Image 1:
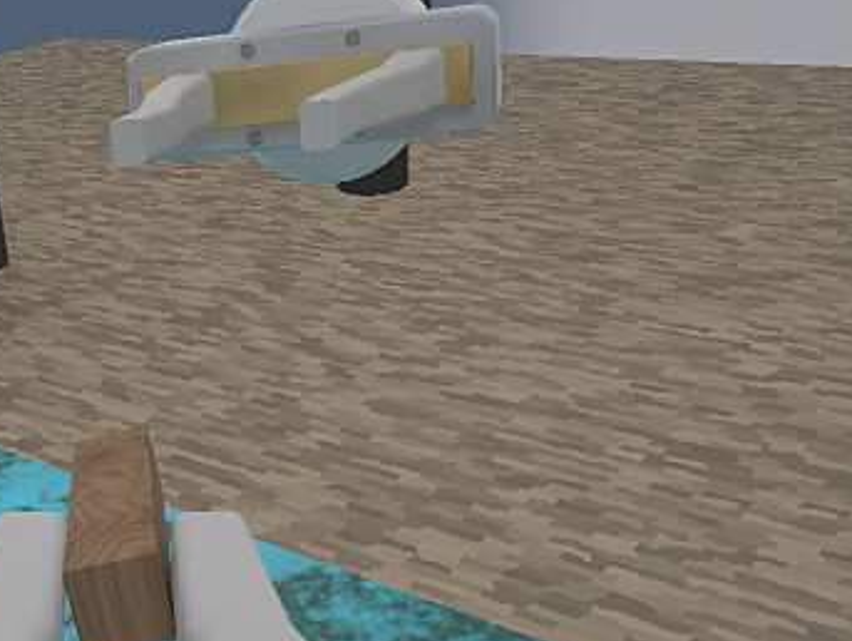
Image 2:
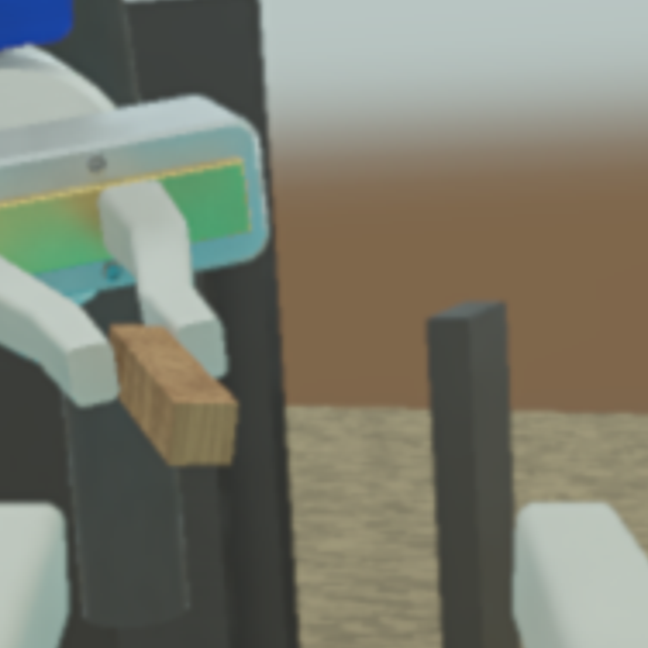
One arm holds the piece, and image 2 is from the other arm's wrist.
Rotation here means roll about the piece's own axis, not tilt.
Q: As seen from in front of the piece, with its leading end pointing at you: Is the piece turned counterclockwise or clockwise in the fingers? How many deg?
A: clockwise, 13.2 deg

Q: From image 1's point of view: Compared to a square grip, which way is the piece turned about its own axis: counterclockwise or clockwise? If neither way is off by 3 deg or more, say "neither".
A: counterclockwise

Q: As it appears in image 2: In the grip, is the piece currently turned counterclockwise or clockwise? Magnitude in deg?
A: clockwise, 13.2 deg
